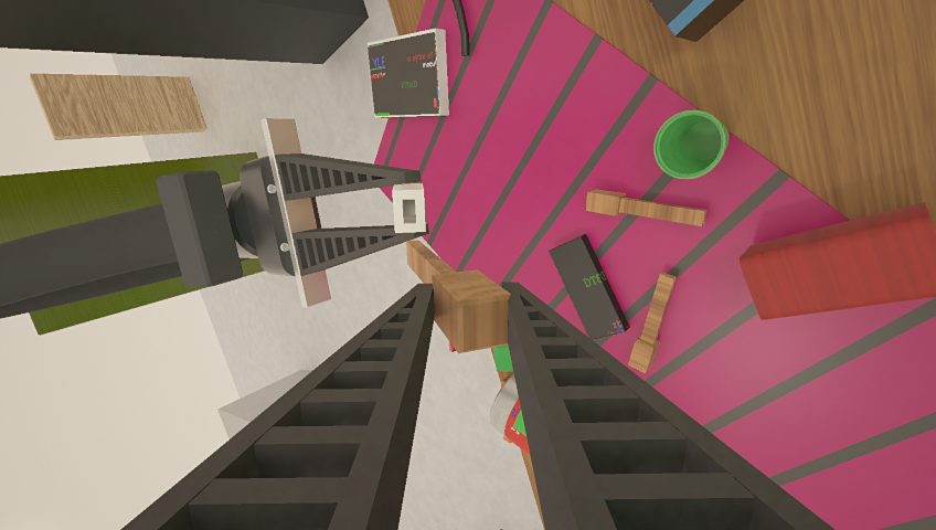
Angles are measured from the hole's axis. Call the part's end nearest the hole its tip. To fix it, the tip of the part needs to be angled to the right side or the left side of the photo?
It needs to be angled to the right side.
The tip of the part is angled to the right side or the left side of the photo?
It is angled to the left side.
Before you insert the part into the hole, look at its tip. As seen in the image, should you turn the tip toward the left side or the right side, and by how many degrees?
The right side, 13 degrees
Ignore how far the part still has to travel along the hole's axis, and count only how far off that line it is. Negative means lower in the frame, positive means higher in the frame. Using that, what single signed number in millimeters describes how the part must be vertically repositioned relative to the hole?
+15.1 mm
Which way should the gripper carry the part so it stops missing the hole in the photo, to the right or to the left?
It should carry it to the left.
